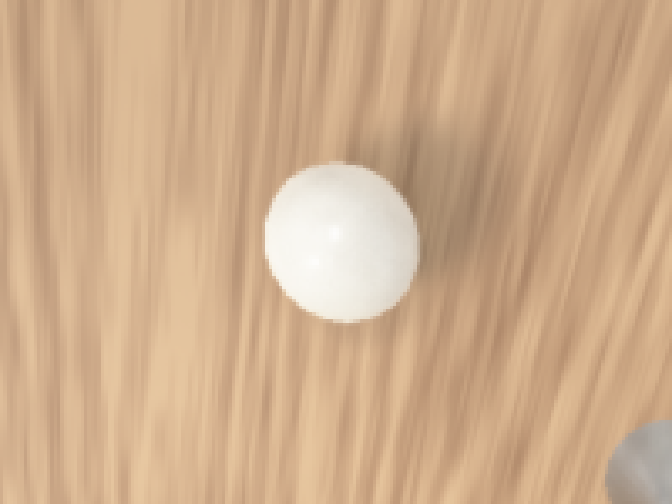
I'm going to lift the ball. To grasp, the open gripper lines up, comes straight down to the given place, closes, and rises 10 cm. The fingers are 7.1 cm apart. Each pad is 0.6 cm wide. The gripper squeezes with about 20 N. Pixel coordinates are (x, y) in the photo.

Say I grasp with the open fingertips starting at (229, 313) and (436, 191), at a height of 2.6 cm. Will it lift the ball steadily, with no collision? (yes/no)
yes
